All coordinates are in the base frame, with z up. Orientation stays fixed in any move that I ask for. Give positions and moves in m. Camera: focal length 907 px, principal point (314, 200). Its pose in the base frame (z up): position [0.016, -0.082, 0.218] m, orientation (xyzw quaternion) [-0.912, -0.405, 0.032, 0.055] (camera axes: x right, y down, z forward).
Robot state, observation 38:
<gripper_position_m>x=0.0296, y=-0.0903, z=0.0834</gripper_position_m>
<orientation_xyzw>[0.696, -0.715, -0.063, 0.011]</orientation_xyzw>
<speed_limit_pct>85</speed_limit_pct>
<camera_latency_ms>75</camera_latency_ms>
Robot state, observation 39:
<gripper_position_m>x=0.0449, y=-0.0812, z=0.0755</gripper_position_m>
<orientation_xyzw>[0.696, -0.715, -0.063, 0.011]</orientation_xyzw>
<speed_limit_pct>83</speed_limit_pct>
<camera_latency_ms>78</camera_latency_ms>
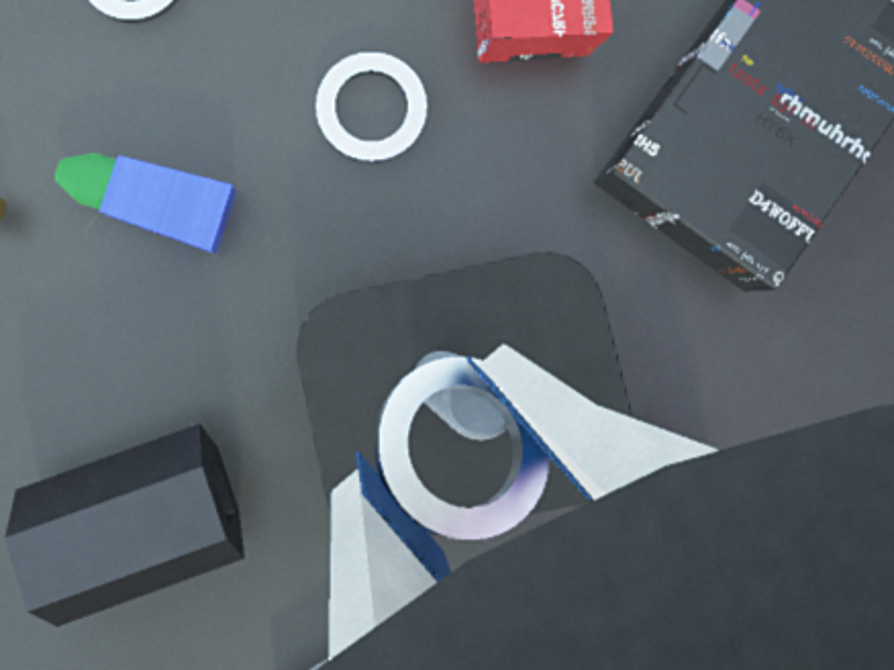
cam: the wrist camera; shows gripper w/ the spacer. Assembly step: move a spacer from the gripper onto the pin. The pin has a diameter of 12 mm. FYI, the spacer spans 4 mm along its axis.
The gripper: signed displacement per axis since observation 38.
x=0.0153, y=0.0091, z=-0.0079
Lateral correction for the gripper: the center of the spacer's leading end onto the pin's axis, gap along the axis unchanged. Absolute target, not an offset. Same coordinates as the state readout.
x=0.0430, y=-0.0735, z=0.0755
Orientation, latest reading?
[0.696, -0.715, -0.063, 0.011]
